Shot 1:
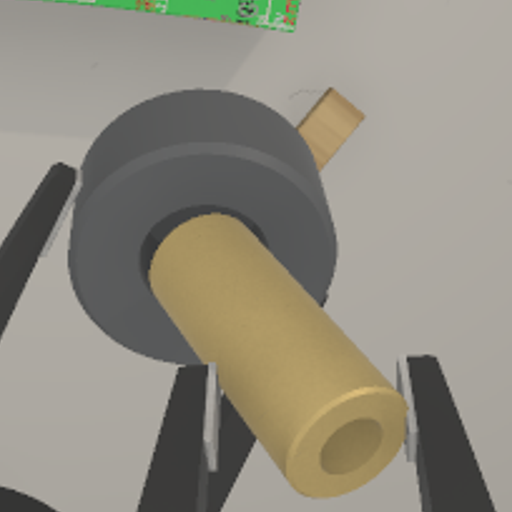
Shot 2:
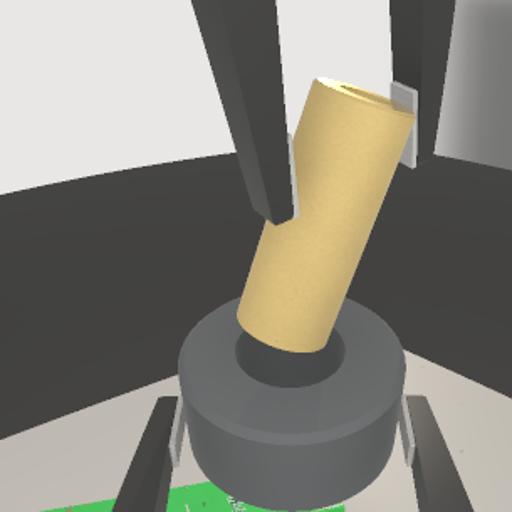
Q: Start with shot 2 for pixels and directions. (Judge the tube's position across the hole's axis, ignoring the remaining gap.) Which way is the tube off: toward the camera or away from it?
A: Away from the camera, 2.3 mm.
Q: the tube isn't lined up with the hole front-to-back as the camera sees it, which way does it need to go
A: forward, toward the camera
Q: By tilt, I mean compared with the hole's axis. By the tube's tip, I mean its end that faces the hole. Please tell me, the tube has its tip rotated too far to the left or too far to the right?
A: Too far to the left.
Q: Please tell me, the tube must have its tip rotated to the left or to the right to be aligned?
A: To the right.
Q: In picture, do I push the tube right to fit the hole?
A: Yes
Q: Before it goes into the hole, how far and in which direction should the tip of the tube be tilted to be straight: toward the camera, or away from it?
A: 11° away from the camera
